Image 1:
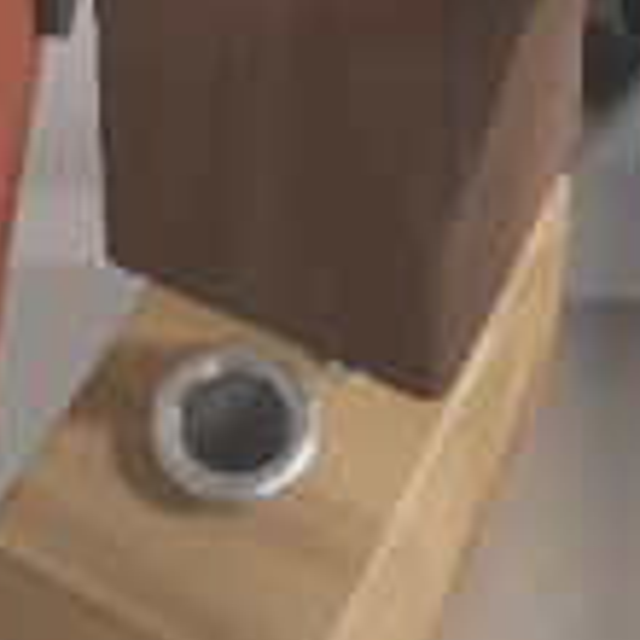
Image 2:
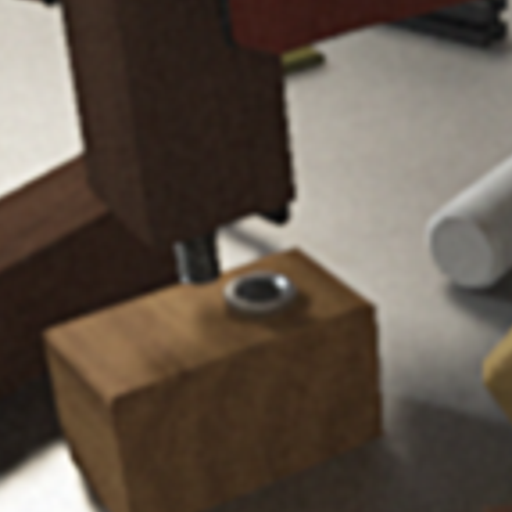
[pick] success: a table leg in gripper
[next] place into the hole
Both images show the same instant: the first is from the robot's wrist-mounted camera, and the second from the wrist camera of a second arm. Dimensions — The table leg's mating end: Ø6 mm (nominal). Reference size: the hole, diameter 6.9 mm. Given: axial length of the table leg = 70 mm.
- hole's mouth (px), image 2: (259, 288)
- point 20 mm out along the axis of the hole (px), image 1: (234, 187)
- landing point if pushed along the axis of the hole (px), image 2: (204, 289)
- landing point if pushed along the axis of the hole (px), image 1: (348, 364)
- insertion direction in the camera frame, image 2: [0.04, 0.81, 0.58]

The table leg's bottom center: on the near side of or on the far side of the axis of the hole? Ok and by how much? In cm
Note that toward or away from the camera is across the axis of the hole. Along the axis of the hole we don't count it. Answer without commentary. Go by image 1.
0.35 cm to the far side

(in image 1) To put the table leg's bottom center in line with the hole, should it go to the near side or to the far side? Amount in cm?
0.35 cm to the near side
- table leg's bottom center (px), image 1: (349, 342)

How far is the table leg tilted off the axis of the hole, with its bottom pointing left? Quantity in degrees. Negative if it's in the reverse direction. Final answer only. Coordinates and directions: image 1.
-1
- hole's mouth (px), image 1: (234, 415)
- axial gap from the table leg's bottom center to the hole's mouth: 0.21 cm
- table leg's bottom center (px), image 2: (202, 276)
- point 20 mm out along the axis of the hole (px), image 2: (245, 157)
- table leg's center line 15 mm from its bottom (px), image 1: (349, 165)
